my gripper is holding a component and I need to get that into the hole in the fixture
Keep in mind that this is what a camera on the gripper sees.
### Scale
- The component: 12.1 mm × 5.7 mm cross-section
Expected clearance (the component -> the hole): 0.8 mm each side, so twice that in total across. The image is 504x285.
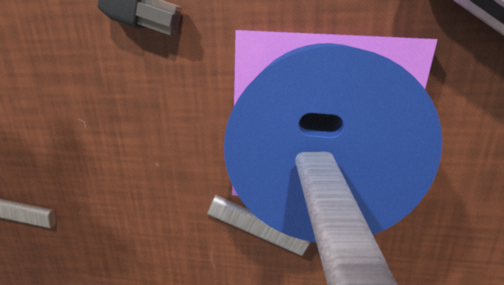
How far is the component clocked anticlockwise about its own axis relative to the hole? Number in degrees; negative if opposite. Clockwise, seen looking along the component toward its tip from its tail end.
2
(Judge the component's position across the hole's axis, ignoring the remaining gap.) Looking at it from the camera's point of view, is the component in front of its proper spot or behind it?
behind
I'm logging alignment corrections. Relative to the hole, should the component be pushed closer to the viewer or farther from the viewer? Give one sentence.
It should be pushed closer to the viewer.
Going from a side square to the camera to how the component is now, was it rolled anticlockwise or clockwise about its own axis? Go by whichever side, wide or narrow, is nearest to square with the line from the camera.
clockwise
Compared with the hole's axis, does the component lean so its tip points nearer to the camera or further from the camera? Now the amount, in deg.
nearer, 9°
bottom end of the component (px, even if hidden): (314, 159)
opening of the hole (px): (321, 125)
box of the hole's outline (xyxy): [299, 113, 343, 137]
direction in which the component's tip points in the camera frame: [0.00, -0.45, 0.89]
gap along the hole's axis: 4 mm
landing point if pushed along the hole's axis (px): (313, 154)
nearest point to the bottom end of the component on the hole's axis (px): (321, 129)
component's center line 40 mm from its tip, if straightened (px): (324, 242)
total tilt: 11°
